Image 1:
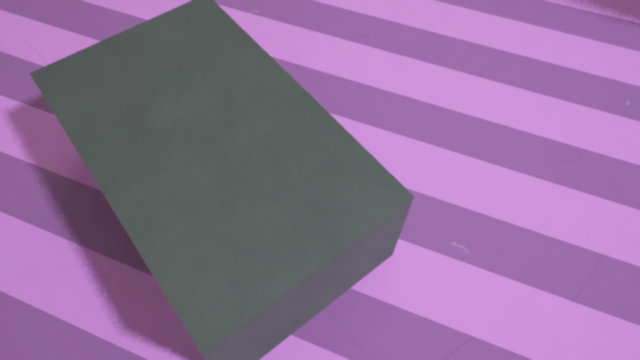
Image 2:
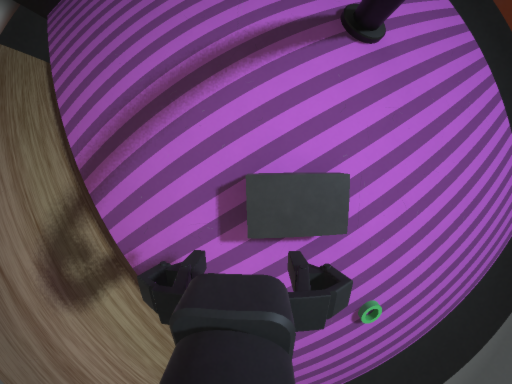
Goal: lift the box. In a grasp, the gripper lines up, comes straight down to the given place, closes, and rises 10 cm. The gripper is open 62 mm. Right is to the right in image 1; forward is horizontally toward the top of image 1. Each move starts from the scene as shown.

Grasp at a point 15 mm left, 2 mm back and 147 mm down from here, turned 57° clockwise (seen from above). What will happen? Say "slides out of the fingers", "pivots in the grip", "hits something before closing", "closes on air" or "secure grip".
slides out of the fingers

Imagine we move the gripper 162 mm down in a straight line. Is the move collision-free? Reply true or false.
false

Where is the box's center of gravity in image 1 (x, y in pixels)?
(218, 167)
